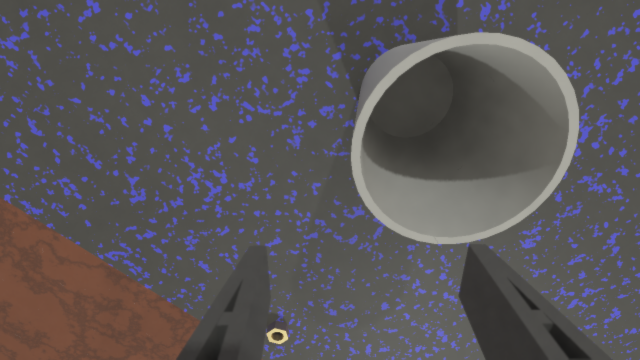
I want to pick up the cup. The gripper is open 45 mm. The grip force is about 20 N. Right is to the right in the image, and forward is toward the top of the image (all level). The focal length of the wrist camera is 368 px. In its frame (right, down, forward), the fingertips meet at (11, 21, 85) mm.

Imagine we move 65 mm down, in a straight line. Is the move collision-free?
Yes.
